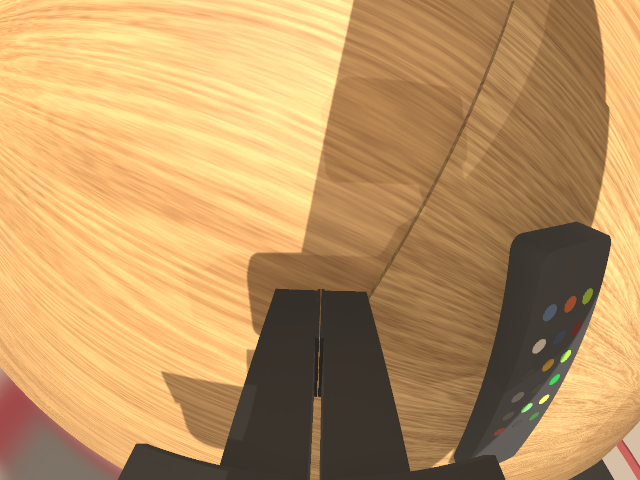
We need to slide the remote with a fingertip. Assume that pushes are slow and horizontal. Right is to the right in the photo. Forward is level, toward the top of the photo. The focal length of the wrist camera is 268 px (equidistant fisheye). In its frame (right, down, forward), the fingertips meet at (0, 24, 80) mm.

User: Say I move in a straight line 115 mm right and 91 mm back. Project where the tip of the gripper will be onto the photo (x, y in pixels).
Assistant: (508, 422)

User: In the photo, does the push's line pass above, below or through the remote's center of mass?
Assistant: Below it

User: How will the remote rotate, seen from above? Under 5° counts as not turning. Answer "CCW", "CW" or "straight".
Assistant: CCW

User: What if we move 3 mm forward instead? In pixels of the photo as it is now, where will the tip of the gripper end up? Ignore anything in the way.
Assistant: (320, 310)

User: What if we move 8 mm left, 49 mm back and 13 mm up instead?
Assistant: (298, 433)

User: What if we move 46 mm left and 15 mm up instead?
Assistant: (165, 337)
